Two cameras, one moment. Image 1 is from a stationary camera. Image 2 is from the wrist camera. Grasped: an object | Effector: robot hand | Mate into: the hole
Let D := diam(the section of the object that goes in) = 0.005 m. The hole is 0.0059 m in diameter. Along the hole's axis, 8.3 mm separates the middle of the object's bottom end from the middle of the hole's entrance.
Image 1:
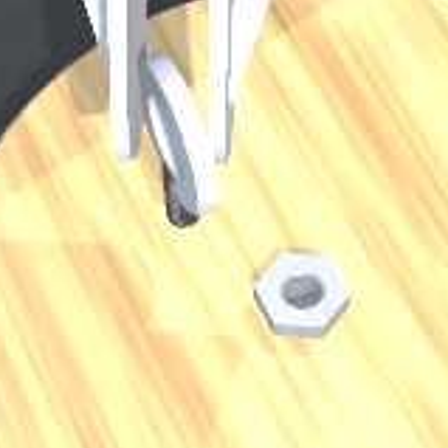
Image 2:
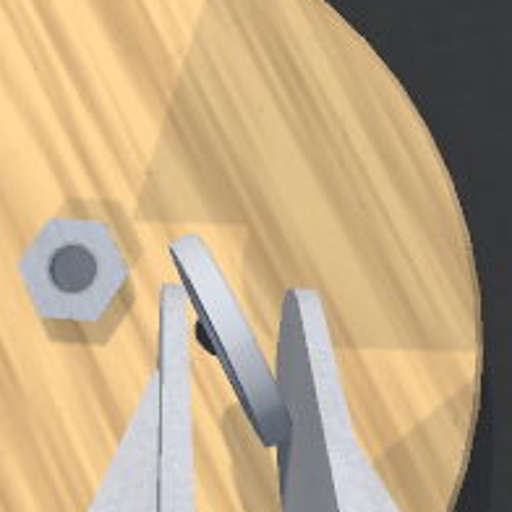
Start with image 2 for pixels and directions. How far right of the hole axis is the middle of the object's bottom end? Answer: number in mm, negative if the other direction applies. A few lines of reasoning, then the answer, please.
Tip at [215, 330], hole at [73, 268]
Gap along the axis ≈ 8.3 mm
Pushed straight in, it lands at [209, 327]
Its miss has a component of 136.9 px right
Scale that way ≈ 7.95 px/mm
Offset = 136.9 / 7.95 = 17.2 mm
So: 17.2
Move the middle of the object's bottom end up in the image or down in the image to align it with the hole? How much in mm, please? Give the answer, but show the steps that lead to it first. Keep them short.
Tip at [215, 330], hole at [73, 268]
Gap along the axis ≈ 8.3 mm
Pushed straight in, it lands at [209, 327]
Its miss has a component of 58.5 px down in the image
Scale that way ≈ 8.16 px/mm
Offset = 58.5 / 8.16 = 7.2 mm
So: up, 7.2 mm
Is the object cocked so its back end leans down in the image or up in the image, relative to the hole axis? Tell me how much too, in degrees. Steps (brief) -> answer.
Tip at [215, 330]
20 mm back along its center line: [230, 338]
If it were straight, that would be at [230, 338]
The difference has a component of 0.0 px up in the image
At about 10.39 px/mm, that's 0.0 / 10.39 = 0.0 mm
Its back end leans asin(0.0 / 20) = 0° that way
So: 0°
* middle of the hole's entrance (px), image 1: [302, 289]
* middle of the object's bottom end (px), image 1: [183, 214]
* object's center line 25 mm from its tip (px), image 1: [173, 105]
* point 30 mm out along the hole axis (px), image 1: [304, 166]
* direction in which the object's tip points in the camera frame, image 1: [0.02, 0.48, 0.88]
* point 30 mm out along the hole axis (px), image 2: [57, 264]
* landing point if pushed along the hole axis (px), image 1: [186, 246]
